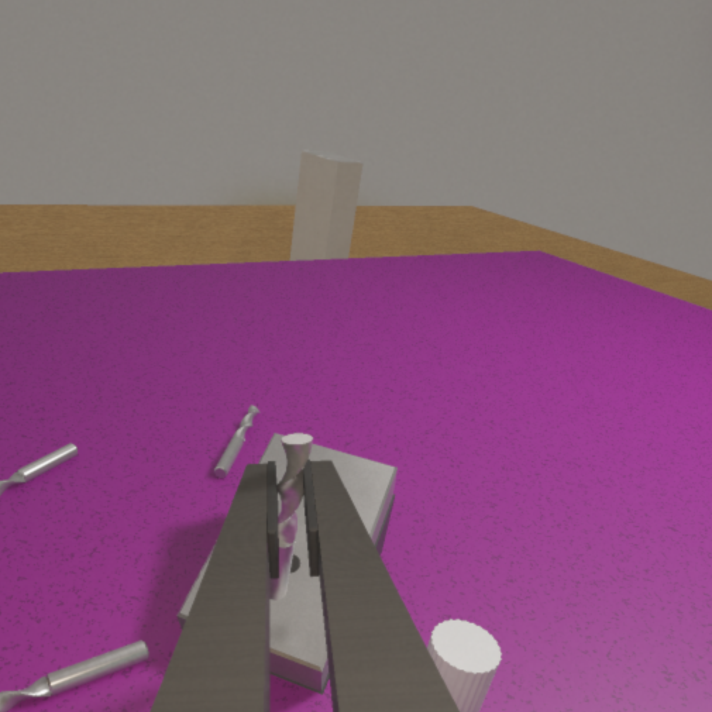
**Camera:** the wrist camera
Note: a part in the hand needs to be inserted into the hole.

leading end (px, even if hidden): [275, 591]
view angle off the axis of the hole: 29°
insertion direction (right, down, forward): [0.05, 0.61, 0.79]
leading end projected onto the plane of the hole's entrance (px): [277, 612]
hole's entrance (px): [289, 563]
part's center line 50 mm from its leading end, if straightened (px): [266, 504]
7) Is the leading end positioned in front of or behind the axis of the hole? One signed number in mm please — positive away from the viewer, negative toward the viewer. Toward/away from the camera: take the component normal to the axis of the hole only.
-18.8
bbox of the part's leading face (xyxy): [266, 583, 284, 599]
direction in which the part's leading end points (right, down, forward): [-0.06, 0.62, 0.78]
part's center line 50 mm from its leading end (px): [287, 503]
